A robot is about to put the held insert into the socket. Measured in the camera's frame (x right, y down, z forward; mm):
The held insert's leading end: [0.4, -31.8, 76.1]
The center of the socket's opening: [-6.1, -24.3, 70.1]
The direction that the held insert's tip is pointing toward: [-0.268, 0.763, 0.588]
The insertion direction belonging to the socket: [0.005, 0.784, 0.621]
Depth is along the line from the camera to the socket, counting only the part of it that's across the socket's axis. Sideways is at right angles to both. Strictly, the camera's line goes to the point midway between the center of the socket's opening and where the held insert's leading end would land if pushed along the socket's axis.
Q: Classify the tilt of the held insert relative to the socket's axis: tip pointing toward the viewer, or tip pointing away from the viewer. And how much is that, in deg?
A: 0°
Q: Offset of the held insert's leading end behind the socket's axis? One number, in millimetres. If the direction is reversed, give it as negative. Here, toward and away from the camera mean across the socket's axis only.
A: 9
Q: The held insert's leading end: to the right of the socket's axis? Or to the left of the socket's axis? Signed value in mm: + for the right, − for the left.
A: 7
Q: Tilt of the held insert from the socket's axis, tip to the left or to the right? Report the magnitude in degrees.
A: left, 16°
